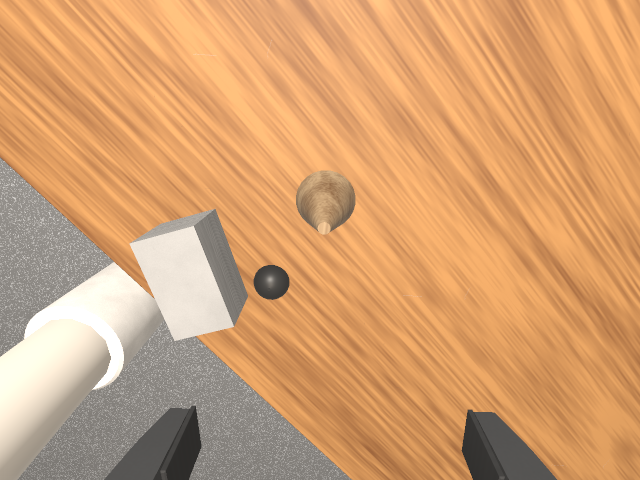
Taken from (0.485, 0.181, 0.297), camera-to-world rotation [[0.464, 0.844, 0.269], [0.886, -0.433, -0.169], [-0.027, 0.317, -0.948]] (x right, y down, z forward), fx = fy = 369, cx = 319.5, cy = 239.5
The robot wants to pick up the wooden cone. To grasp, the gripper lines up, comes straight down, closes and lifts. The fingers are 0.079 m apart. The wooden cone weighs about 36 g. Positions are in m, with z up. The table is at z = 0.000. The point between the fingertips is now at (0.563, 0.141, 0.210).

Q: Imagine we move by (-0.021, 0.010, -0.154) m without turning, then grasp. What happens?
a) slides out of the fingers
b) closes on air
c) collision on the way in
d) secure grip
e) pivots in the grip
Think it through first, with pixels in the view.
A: Open fingertips: (271, 217) and (388, 217)
Their height above the table: 0.056 m
Way in: clear.
The fingers overlap it by 0.024 m from their tips.
Width at the pads: 0.019 m
Once gripped, the pads press on it about 15° from head-on.
Weight: about 36 g
Center of mass: (325, 207), 0.000 m horizontally from the middle of where it's gripped
The pads can hold that.
Answer: d

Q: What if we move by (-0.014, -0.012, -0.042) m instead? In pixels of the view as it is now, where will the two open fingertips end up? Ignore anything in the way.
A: (189, 329) and (386, 331)

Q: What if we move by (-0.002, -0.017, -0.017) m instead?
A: (174, 399) and (399, 402)
